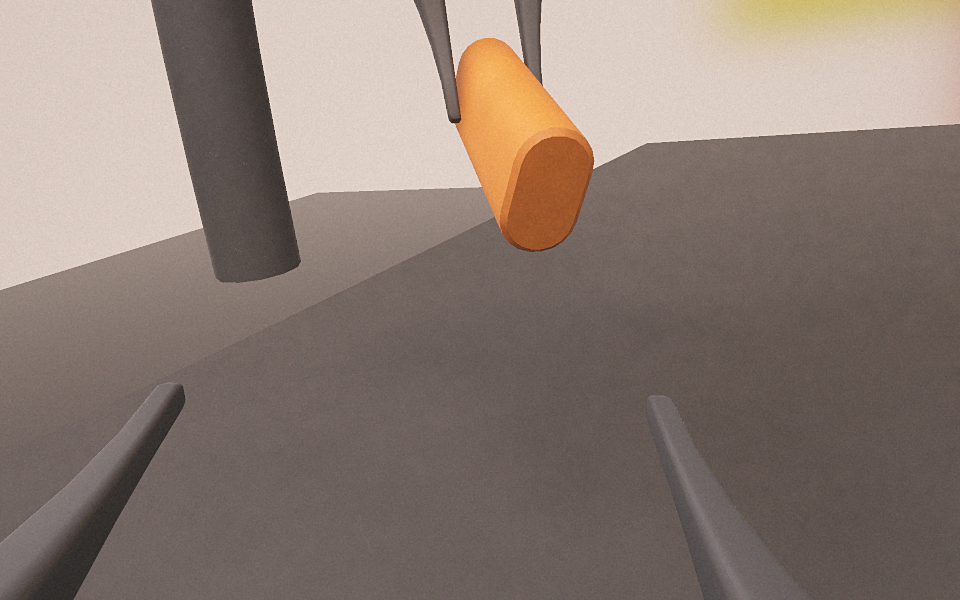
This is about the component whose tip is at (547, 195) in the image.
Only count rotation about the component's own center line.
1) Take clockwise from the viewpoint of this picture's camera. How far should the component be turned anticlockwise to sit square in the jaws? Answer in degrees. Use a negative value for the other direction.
18
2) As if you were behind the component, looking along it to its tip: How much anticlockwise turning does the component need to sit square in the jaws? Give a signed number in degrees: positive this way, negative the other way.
-18
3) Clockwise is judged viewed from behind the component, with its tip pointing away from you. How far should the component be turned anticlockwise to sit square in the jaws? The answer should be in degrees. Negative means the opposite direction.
-18
